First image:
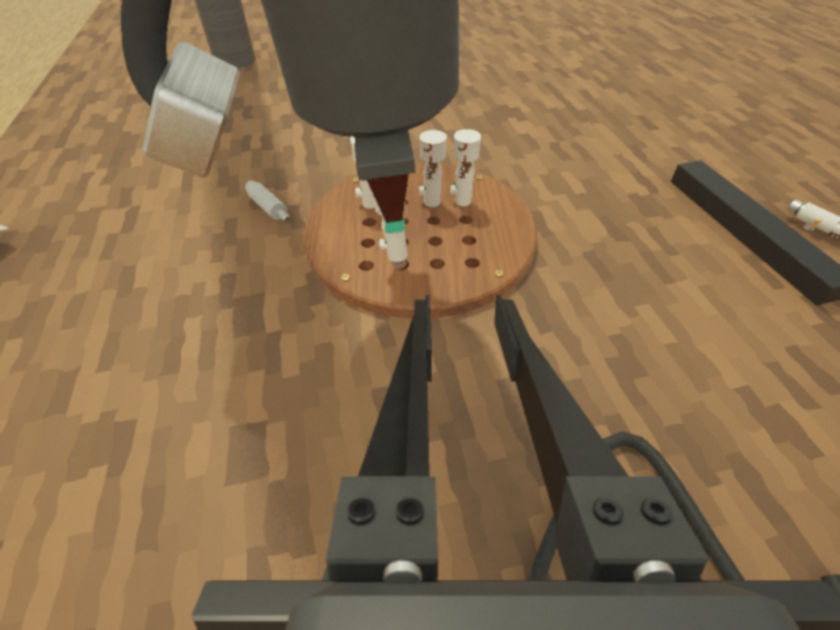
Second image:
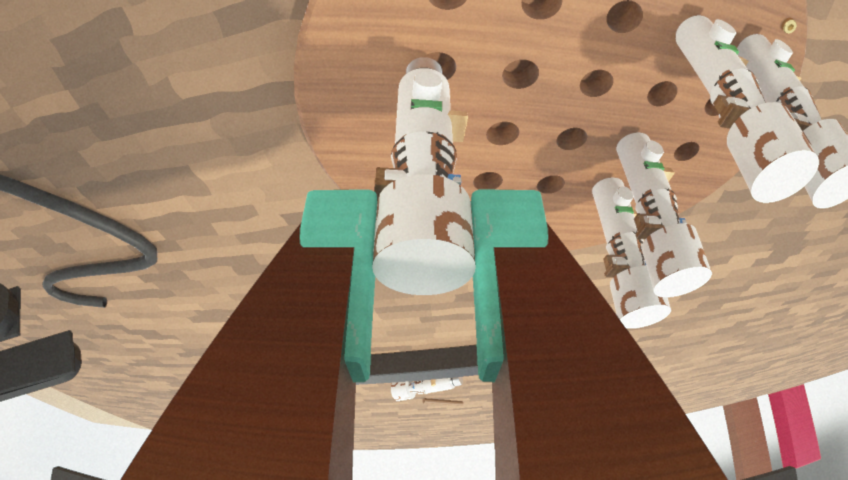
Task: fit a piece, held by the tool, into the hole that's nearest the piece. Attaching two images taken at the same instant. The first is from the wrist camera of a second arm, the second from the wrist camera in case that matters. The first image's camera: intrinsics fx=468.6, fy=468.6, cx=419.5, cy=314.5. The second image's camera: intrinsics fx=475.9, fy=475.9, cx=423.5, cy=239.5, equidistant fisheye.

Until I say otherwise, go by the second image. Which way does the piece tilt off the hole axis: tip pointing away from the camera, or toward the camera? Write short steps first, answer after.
Tip at [423, 71]
50 mm back along its center line: [423, 261]
If it were straight, that would be at [436, 272]
The difference has a component of 11.1 px toward the camera
At about 3.24 px/mm, that's 11.1 / 3.24 = 3.4 mm
Its tail end leans asin(3.4 / 50) = 4° that way, so its tip points away from the camera
Final answer: away
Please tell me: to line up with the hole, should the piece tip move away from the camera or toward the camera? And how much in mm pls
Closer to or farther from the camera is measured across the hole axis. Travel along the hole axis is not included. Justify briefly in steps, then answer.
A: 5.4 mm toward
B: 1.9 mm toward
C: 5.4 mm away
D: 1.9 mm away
The second image: tip at [423, 71], hole at [436, 67]
The first image: tip at [399, 264], hole at [401, 264]
Let g be the gap along the axis, d the offset away from the second image's camera, and s the offset to the right in the second image
s ≈ -2.9 mm
In the second image it looks 0.5 mm out along the axis: 0.6 g + 0.8 d + 0.02 s = 0.5
In the first image it looks -1.5 mm across the axis (right is positive): 0.99 d - 0.14 s = -1.5
Solving: g = 3.5 mm, d = -1.9 mm
Final answer: D
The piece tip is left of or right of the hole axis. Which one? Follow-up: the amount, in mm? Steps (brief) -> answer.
Tip at [423, 71], hole at [436, 67]
Gap along the axis ≈ 3.5 mm
Pushed straight in, it lands at [423, 62]
Its miss has a component of 13.0 px left
Scale that way ≈ 4.42 px/mm
Offset = 13.0 / 4.42 = 2.9 mm
Final answer: 2.9 mm left
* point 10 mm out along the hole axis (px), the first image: [401, 251]
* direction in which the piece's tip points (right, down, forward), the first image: [0.07, 0.63, 0.78]
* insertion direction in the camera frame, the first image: [0.01, 0.66, 0.75]
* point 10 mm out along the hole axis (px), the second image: [439, 95]
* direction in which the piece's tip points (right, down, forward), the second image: [0.00, -0.81, 0.59]
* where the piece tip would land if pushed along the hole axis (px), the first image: [399, 268]
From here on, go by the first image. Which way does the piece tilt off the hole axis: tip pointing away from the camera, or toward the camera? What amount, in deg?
2° away
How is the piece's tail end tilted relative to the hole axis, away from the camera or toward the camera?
toward
